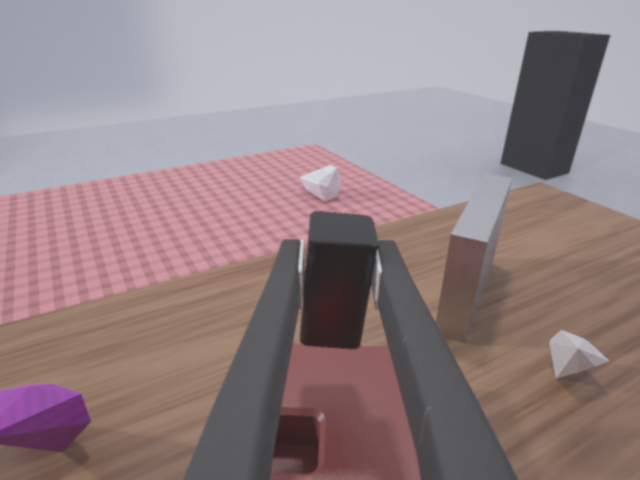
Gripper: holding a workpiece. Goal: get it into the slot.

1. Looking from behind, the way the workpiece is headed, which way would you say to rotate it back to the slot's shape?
Clockwise.
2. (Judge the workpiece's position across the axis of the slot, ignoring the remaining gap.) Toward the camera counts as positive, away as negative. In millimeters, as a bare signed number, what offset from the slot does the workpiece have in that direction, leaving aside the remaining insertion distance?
-21
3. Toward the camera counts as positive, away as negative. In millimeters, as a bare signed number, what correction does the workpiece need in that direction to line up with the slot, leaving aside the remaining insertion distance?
21
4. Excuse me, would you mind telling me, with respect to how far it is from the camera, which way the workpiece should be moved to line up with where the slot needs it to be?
Nearer the camera
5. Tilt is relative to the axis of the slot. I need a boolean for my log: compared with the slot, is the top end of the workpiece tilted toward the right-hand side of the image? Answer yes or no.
yes
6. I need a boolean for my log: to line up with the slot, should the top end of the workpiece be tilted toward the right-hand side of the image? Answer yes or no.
no
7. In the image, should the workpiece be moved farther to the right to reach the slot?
No
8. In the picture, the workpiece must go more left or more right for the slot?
More left
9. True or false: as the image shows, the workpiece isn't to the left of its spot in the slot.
True
